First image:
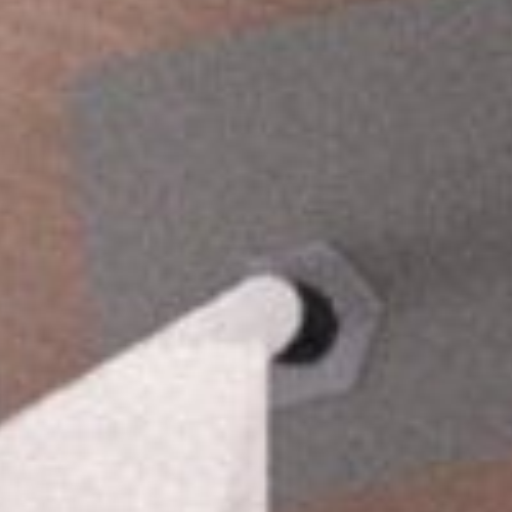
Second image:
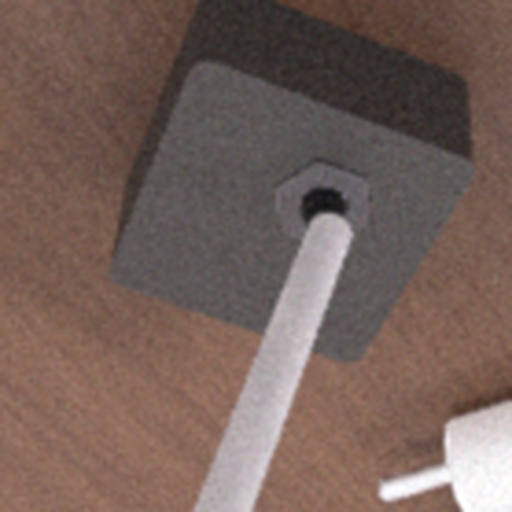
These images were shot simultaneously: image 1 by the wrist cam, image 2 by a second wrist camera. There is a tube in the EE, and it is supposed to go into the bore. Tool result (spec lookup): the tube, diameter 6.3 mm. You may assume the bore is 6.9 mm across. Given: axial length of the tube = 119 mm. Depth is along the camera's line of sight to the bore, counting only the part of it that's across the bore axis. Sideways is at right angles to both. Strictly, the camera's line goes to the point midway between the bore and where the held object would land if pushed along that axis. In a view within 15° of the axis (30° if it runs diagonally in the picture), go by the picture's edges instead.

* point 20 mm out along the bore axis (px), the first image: (218, 363)
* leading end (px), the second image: (329, 233)
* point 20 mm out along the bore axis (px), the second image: (319, 295)
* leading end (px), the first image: (262, 315)
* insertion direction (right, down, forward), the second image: [0.10, -0.78, 0.62]

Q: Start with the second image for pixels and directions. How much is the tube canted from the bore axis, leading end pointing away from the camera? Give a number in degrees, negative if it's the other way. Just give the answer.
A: 4

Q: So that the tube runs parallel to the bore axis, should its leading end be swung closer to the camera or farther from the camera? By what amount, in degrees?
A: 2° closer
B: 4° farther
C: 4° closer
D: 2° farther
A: C
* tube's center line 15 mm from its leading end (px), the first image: (240, 332)
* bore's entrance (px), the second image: (322, 208)

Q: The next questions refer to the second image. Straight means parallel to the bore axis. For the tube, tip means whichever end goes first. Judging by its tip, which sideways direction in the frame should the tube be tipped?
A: Left

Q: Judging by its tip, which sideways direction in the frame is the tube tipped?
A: Right
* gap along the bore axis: 3 mm

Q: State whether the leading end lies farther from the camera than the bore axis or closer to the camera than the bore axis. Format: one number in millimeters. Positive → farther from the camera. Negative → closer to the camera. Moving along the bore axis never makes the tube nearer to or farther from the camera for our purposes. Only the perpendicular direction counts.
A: 2
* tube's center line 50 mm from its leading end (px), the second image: (246, 448)
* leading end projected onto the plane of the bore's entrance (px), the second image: (330, 222)
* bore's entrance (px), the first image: (296, 326)
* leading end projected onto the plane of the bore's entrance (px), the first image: (272, 311)
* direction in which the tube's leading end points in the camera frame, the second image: [0.28, -0.71, 0.65]

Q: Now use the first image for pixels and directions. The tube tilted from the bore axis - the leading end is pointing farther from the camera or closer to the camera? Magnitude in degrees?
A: farther, 11°

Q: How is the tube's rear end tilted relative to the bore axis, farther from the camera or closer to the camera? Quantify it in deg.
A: closer, 11°
